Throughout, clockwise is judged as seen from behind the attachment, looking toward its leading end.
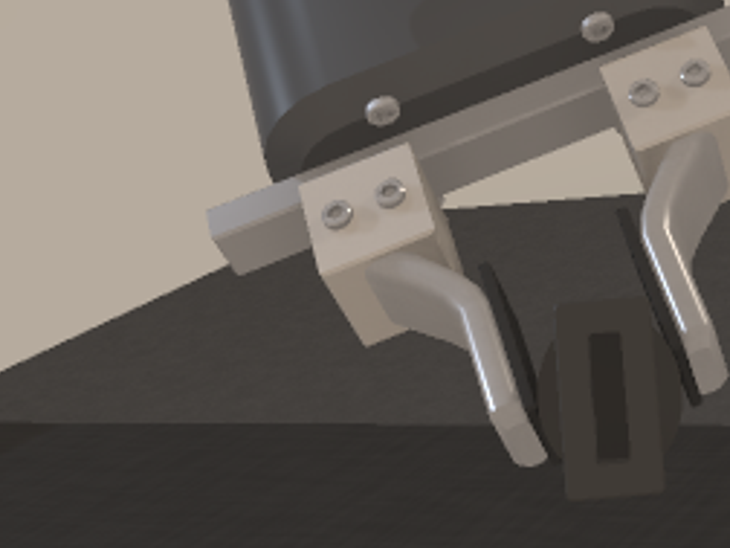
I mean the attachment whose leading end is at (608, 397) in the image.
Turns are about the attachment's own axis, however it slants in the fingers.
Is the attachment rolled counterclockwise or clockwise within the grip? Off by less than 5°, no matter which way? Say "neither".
counterclockwise

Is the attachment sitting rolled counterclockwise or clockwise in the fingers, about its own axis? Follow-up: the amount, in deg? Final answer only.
counterclockwise, 17°
